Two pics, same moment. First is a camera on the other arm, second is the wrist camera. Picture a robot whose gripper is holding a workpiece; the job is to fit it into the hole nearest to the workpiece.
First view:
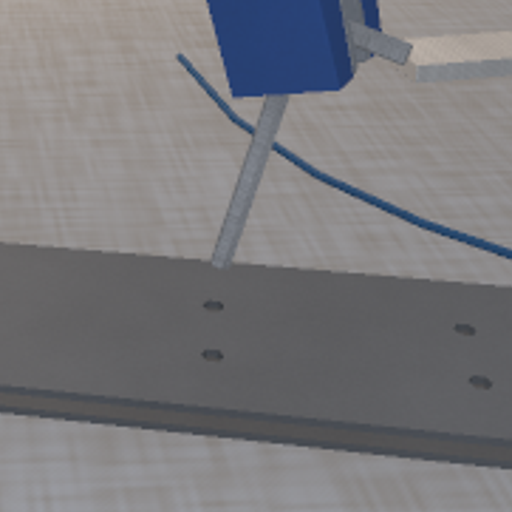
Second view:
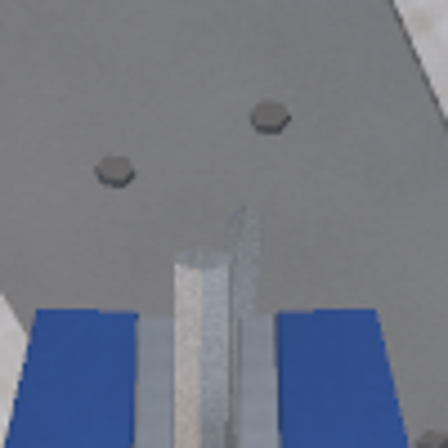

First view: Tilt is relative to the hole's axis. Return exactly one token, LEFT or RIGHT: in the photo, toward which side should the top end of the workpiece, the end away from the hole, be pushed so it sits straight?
LEFT
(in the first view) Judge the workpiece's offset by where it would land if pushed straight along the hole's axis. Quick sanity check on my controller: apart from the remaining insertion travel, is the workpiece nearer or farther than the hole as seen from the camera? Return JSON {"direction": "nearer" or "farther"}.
{"direction": "farther"}
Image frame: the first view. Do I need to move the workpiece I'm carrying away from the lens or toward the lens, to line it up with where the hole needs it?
I need to move it toward the lens.
